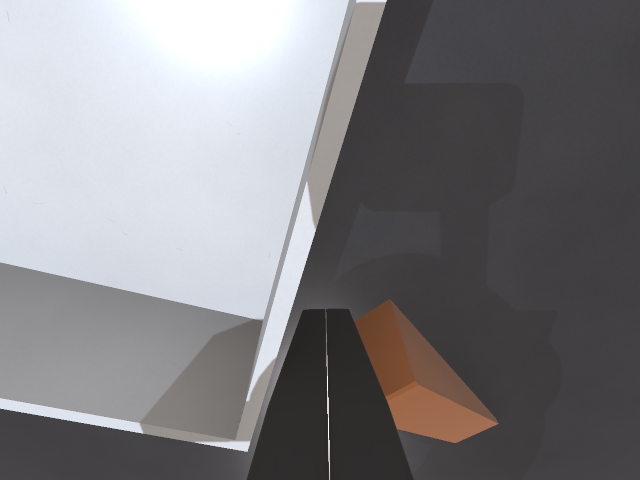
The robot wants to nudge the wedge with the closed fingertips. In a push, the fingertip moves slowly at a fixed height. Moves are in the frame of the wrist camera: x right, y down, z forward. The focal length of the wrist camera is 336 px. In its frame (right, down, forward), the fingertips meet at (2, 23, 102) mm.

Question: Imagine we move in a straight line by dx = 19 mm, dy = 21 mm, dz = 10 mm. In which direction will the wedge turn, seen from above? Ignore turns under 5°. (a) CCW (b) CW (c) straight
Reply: c
